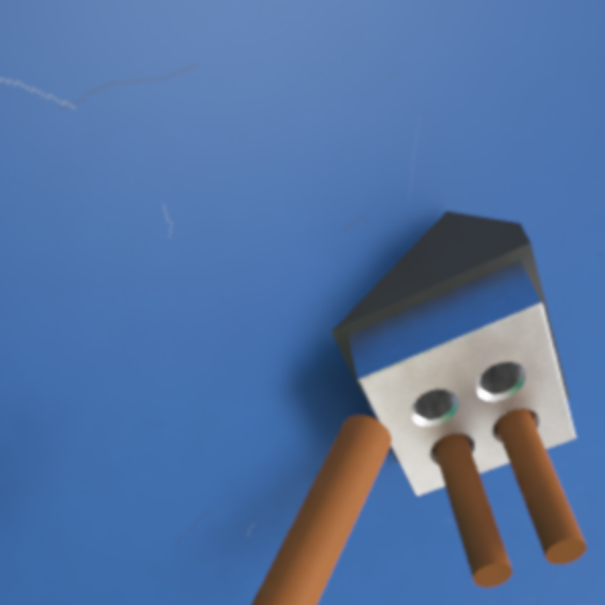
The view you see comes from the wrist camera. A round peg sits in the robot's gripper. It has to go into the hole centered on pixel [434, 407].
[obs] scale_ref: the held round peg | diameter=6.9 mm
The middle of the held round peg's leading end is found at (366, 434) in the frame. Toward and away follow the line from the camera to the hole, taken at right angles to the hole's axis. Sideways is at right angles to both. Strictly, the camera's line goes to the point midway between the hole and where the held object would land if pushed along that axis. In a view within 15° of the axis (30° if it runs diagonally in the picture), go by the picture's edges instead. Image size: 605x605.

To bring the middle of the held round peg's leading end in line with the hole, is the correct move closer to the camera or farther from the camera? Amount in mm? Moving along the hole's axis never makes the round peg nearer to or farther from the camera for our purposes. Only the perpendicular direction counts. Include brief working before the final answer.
Tip at (366, 434), hole at (434, 407)
Gap along the axis ≈ 40.4 mm
Pushed straight in, it lands at (328, 266)
Its miss has a component of 166.6 px closer to the camera
Scale that way ≈ 4.52 px/mm
Offset = 166.6 / 4.52 = 36.9 mm
=> farther, 36.9 mm
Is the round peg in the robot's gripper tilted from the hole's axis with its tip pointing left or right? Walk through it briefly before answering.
Tip at (366, 434)
20 mm back along its center line: (309, 551)
If it were straight, that would be at (393, 549)
The difference has a component of 82.2 px left
At about 8.43 px/mm, that's 82.2 / 8.43 = 9.8 mm
Its rear end leans asin(9.8 / 20) = 29° that way, so its tip points right
=> right
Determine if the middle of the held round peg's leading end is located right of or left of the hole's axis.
left
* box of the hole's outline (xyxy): [414, 392, 454, 422]
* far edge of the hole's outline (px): (438, 421)
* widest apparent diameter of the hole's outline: 41 px
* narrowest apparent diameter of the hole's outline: 29 px
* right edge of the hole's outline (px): (454, 401)
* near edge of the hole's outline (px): (431, 393)
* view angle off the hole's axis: 43°
